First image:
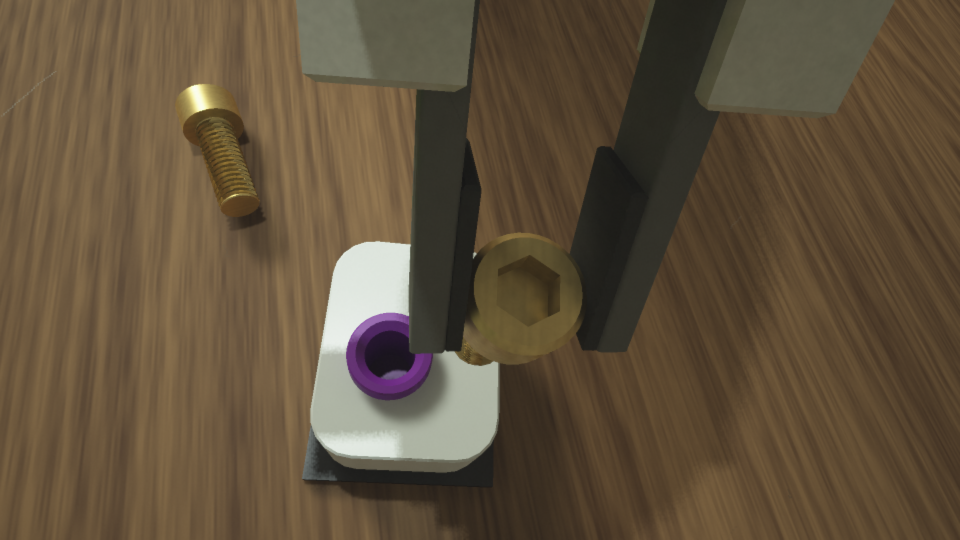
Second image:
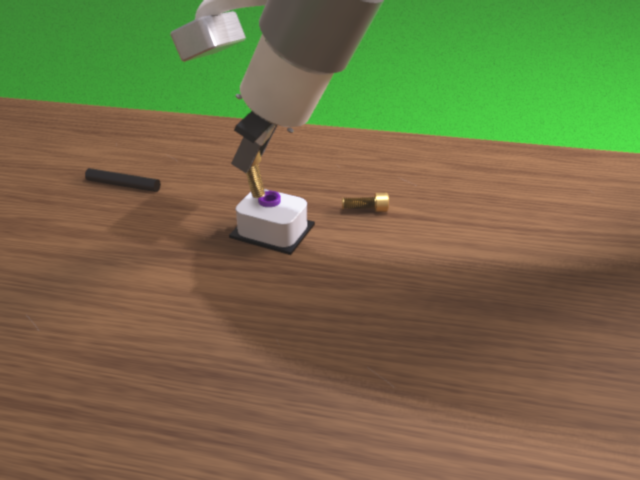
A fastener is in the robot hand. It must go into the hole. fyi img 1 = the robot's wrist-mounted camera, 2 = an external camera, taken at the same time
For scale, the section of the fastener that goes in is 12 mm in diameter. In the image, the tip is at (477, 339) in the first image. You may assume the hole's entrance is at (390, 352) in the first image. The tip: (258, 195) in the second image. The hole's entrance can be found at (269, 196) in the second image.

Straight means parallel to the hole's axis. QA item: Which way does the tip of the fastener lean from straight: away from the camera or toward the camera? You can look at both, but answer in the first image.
The tip leans 9° away from the camera.

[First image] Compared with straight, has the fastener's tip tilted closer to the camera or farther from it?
Farther from the camera.

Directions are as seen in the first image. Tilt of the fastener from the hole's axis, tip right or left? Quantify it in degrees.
Left, 3°

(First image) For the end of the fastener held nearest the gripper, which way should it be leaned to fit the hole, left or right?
left

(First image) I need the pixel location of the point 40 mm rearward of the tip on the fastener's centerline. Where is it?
(522, 296)

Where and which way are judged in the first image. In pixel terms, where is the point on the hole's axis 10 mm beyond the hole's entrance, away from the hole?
(390, 338)

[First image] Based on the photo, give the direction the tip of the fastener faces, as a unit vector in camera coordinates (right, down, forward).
[-0.17, 0.29, 0.94]

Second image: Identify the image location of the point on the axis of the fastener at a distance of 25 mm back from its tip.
(252, 169)

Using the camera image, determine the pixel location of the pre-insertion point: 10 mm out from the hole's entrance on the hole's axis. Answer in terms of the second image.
(268, 186)

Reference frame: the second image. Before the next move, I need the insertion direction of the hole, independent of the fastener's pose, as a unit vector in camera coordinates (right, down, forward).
[0.00, 0.80, 0.60]

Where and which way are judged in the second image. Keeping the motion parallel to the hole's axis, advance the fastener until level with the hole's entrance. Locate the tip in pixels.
(259, 207)

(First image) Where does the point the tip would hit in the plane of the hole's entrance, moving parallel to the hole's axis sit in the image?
(469, 356)
